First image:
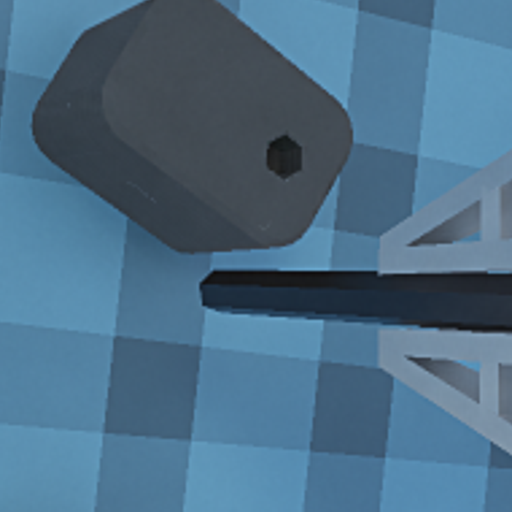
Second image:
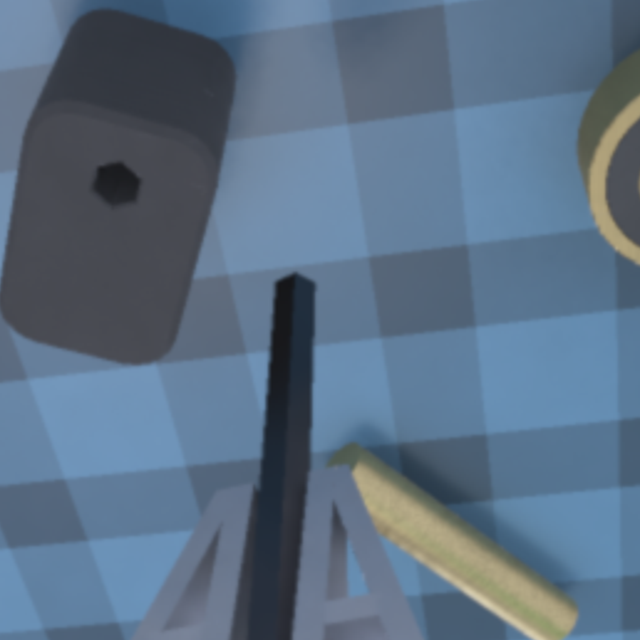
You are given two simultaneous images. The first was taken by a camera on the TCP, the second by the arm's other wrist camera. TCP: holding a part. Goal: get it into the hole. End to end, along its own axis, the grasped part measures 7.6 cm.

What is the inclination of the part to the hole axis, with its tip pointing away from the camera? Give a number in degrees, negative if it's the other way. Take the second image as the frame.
2
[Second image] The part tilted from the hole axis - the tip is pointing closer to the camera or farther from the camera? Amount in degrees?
farther, 2 deg
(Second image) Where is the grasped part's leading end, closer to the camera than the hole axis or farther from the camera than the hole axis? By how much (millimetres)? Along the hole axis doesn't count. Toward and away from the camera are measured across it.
farther, 5.1 mm
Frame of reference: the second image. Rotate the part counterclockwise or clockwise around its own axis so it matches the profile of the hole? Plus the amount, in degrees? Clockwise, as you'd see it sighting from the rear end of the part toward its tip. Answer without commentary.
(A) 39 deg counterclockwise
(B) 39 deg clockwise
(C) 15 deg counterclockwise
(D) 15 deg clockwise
D
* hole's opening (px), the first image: (285, 156)
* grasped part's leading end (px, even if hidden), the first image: (216, 291)
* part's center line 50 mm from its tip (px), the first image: (409, 299)
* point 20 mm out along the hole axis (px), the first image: (349, 144)
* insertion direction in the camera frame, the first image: [-0.44, -0.03, 0.90]
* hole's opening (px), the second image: (116, 185)
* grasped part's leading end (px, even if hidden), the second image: (295, 290)
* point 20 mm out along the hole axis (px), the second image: (94, 256)
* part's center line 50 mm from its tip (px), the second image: (283, 511)
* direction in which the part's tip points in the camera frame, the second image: [0.02, -0.61, 0.79]
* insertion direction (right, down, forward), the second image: [0.03, -0.64, 0.76]
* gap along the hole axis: 10.5 mm
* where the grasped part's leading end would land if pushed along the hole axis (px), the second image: (298, 253)
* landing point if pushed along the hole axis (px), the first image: (187, 291)
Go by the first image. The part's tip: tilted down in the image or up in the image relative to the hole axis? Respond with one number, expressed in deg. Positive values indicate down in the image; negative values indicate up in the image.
-2
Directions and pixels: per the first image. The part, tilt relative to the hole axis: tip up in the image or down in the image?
up
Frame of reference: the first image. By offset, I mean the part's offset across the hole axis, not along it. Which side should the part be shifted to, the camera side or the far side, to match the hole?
The far side, 20.4 mm.
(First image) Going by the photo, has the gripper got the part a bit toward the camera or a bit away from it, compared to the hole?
A bit toward the camera, 20.4 mm.
